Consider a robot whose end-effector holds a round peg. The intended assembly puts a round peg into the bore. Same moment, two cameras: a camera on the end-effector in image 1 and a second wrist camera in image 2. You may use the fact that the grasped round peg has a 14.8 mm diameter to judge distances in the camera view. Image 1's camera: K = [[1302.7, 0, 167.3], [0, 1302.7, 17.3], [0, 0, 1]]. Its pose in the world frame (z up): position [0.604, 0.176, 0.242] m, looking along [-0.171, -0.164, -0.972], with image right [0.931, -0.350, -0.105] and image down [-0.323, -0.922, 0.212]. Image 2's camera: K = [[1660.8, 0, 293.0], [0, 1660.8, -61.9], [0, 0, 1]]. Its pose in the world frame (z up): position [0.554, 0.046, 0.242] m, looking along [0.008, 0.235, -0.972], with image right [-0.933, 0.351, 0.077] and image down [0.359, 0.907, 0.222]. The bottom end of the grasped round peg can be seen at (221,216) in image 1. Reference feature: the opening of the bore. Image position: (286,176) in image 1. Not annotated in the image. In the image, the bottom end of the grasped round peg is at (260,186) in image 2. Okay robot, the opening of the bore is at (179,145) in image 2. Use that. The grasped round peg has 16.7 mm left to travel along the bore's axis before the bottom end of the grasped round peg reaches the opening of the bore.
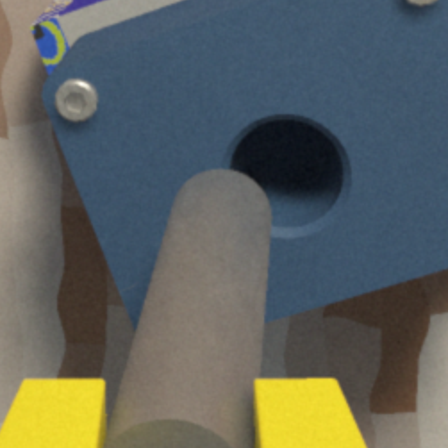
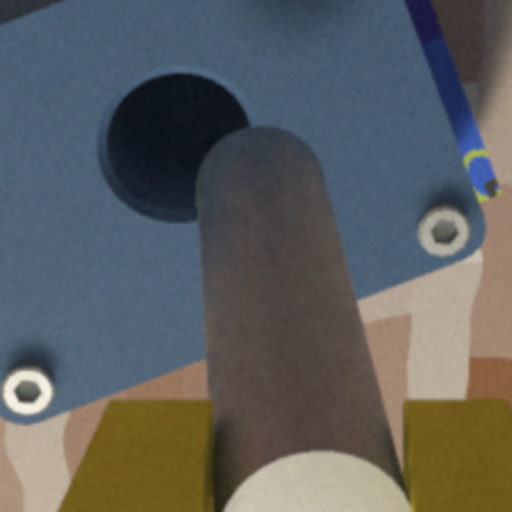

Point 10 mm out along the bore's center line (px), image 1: (284,198)
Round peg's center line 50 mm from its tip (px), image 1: (191,382)
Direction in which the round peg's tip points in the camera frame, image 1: [0.11, -0.21, 0.97]
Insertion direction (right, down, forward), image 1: [0.11, -0.21, 0.97]
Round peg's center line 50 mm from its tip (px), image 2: (294,401)
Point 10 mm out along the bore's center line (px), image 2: (180,174)
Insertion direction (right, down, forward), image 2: [-0.08, -0.22, 0.97]
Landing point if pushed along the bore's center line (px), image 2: (253,137)
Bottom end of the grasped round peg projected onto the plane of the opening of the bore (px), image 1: (228,179)
